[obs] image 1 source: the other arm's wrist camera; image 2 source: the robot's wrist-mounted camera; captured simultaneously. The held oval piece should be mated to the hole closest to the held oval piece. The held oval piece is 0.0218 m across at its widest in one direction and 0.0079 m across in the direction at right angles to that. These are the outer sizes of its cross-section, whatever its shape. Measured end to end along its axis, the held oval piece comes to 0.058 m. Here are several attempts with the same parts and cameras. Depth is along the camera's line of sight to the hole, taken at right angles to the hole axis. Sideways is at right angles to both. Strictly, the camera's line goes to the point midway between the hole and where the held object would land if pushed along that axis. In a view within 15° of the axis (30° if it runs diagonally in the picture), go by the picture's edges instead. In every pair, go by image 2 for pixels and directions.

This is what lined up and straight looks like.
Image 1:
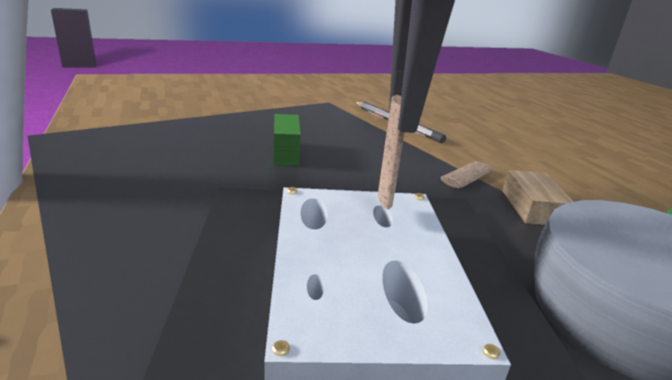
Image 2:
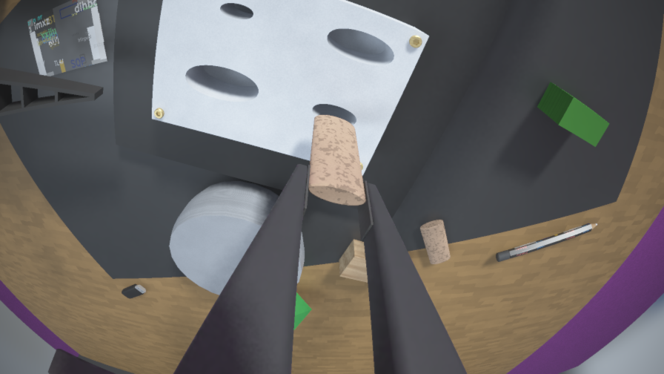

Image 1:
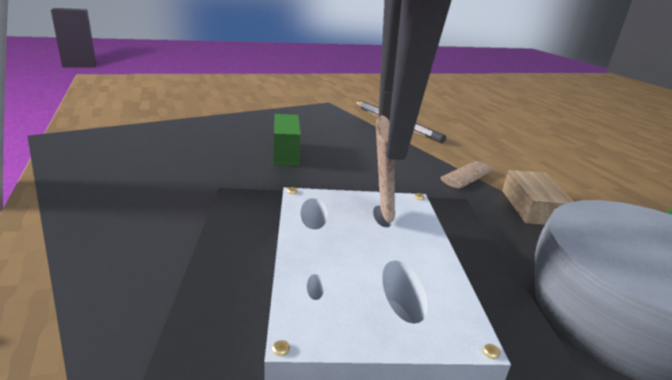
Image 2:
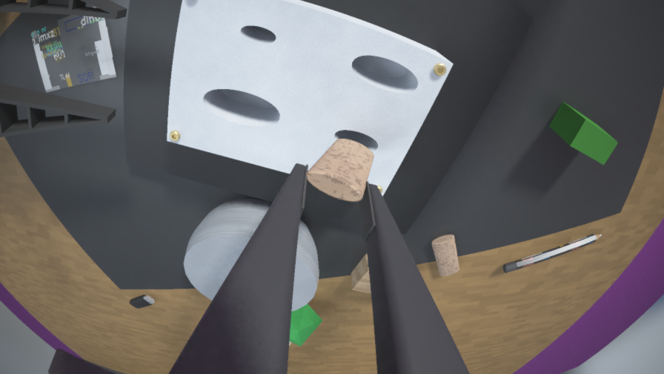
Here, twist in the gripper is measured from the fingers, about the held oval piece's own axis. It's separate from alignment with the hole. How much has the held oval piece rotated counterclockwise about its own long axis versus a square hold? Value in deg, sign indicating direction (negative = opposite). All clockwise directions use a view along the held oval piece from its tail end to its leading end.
-2
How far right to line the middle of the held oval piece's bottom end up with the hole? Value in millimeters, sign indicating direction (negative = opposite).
1
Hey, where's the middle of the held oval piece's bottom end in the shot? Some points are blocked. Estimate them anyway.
(354, 148)
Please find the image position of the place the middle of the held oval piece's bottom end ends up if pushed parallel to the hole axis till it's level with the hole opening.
(354, 144)

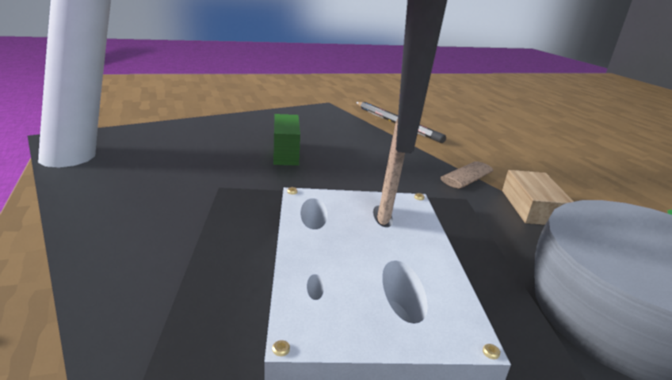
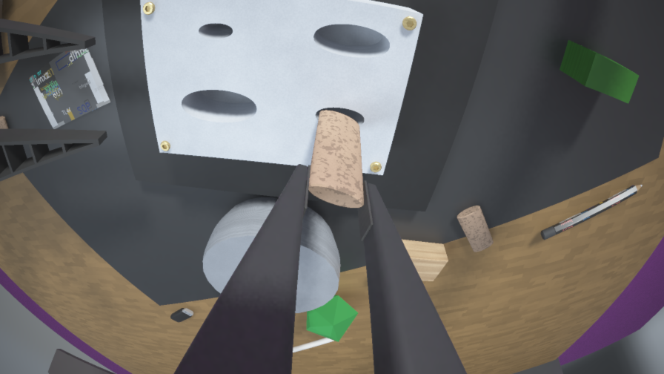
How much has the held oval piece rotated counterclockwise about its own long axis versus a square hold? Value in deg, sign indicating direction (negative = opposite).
-4
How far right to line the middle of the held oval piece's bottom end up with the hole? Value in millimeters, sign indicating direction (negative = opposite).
0
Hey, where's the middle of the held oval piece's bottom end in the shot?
(339, 119)
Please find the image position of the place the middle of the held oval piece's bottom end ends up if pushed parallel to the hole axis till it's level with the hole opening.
(339, 119)

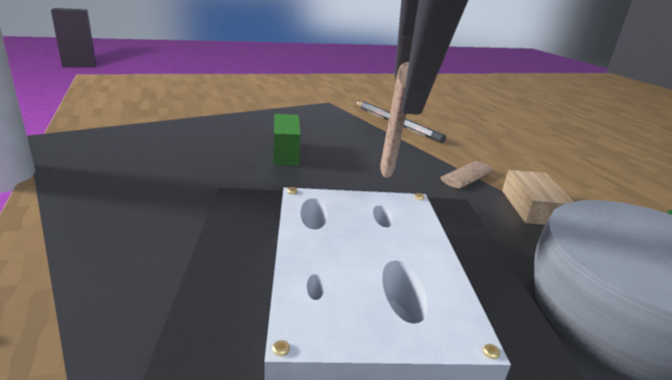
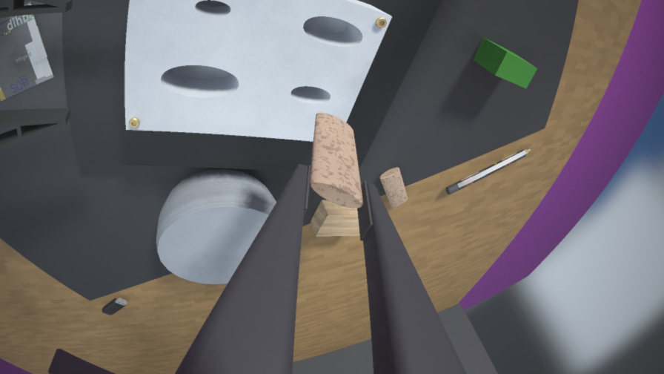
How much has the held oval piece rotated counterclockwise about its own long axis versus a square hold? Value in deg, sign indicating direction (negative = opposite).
-12
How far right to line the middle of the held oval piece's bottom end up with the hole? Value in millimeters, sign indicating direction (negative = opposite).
-3
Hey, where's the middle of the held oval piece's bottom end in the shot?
(334, 123)
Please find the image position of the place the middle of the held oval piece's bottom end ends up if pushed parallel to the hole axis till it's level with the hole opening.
(317, 95)
